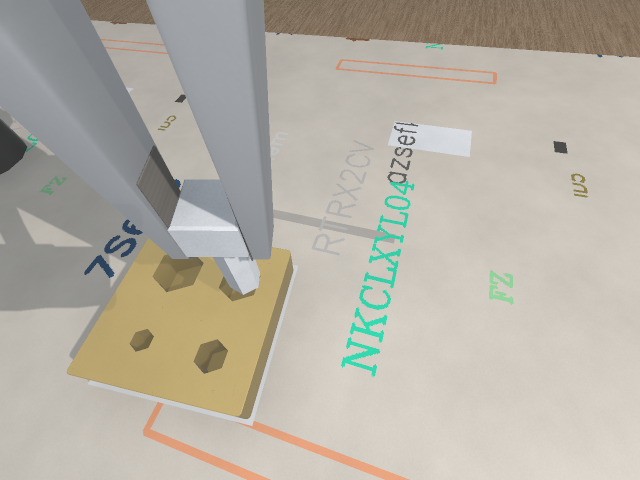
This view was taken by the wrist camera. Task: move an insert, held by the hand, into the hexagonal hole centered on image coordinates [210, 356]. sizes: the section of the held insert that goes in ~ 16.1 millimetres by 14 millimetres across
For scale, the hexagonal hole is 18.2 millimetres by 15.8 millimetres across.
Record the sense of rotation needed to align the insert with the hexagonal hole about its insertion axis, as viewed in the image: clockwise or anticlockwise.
clockwise

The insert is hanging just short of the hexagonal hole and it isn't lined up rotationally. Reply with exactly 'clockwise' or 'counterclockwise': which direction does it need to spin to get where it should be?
clockwise

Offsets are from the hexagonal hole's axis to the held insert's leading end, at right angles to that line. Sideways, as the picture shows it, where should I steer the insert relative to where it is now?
Further left

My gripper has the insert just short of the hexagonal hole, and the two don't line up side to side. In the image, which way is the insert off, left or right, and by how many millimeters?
Right, 20 mm

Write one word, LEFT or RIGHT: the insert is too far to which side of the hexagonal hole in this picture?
RIGHT

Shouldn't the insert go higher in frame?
No
